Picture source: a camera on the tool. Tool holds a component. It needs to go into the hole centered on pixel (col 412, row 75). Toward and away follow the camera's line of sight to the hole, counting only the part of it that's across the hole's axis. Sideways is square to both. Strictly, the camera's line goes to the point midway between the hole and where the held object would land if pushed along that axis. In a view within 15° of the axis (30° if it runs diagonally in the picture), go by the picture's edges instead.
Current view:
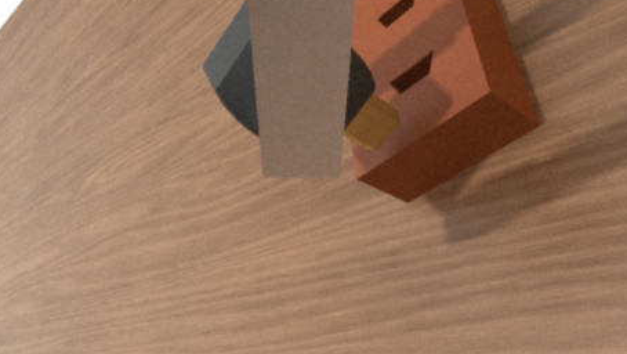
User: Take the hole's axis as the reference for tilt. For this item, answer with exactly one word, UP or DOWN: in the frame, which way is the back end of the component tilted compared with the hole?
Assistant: UP

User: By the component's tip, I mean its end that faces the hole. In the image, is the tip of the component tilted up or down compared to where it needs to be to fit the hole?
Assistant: down

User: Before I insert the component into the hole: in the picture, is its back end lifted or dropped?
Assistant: Lifted

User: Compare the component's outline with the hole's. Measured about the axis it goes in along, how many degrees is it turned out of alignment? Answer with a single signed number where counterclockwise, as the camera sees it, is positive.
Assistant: +25 degrees

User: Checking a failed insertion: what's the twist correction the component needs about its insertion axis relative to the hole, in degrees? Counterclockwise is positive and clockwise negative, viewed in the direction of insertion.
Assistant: -25°

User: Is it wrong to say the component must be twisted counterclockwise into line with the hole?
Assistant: Yes

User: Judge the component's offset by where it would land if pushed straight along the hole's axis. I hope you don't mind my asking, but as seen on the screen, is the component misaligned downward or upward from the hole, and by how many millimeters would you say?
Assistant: Downward, 14 mm

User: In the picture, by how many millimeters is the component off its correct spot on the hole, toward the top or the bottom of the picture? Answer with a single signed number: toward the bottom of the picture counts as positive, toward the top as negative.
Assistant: +14 mm

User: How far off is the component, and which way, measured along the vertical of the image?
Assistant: 14 mm toward the bottom

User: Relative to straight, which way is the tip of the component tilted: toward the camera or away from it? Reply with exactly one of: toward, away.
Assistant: toward
